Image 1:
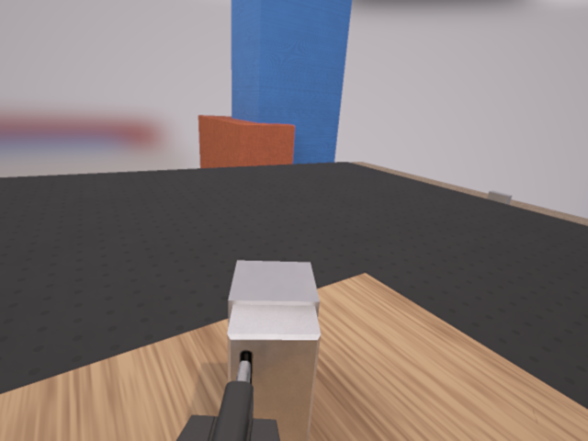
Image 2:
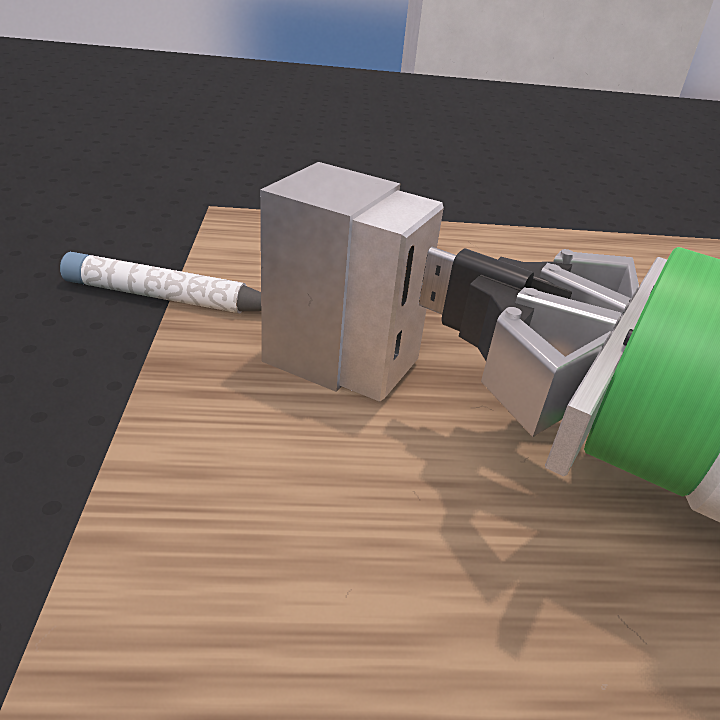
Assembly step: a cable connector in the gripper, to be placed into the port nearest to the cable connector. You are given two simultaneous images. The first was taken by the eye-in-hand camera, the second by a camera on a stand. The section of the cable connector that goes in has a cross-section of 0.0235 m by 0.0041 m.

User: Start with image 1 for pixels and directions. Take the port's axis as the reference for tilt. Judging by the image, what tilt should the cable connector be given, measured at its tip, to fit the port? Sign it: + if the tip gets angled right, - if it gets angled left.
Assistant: -4°
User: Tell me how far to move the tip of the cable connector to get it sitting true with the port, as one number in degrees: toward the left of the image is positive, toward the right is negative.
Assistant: 4°
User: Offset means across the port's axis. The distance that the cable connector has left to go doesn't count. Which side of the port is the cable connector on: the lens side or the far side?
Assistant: the lens side
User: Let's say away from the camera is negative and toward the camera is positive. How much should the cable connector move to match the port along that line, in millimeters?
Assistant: -2.1 mm
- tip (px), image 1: (244, 384)
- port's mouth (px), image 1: (246, 374)
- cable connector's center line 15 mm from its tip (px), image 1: (237, 421)
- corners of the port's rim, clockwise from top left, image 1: (240, 350), (252, 350), (251, 396), (240, 396)
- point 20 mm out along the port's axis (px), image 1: (241, 421)
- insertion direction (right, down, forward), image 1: [-0.06, -0.35, 0.94]
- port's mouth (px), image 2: (407, 276)
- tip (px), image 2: (425, 276)
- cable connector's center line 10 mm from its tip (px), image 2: (450, 286)
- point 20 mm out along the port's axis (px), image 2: (458, 292)
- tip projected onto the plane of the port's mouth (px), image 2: (408, 271)
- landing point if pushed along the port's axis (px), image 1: (246, 370)
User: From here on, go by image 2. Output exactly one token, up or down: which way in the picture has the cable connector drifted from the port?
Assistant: up
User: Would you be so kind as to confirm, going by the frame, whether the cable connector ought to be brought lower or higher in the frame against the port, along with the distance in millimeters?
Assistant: Lower, 1.8 mm
